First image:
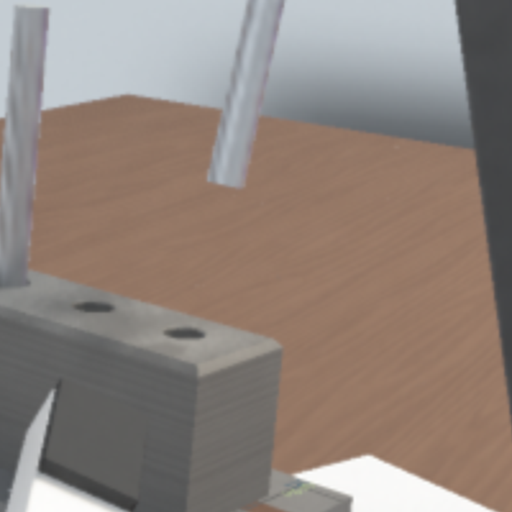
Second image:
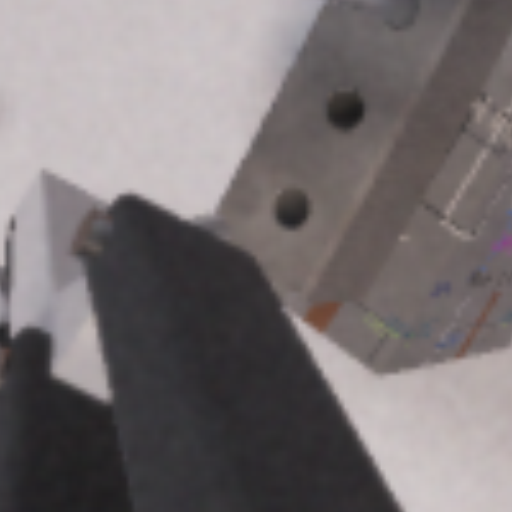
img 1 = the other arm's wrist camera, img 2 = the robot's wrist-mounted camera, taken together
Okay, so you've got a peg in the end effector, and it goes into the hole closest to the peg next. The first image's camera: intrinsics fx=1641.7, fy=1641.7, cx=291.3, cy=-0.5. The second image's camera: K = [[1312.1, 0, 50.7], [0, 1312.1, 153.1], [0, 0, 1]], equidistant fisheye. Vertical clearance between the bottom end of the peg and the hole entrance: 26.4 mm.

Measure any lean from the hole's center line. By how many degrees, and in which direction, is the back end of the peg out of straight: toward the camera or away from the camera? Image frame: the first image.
10°, away from the camera
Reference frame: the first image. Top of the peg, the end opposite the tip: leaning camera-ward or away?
Away
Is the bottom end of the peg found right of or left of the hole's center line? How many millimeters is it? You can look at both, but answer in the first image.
right, 4.7 mm
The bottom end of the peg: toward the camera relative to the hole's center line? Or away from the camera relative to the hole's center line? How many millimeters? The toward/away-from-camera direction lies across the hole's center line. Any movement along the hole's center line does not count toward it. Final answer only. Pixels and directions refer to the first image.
toward, 1.1 mm
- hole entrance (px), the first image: x=183, y=332
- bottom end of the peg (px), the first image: x=225, y=184
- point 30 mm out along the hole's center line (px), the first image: x=199, y=160
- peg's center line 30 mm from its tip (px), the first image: x=263, y=12
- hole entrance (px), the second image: x=290, y=207
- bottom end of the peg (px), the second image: x=211, y=232
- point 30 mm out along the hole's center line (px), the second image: x=204, y=202
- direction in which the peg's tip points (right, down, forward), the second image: [0.45, -0.05, 0.89]
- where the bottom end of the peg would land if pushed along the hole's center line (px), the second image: x=286, y=234
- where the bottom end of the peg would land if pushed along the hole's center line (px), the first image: x=210, y=336
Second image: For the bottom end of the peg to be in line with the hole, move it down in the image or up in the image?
up
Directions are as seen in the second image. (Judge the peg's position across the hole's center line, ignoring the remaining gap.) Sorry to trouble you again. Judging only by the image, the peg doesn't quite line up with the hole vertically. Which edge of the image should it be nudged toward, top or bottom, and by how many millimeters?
Top, 4.8 mm
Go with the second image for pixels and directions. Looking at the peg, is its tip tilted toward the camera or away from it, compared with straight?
away
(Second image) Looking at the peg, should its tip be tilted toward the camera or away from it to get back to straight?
toward
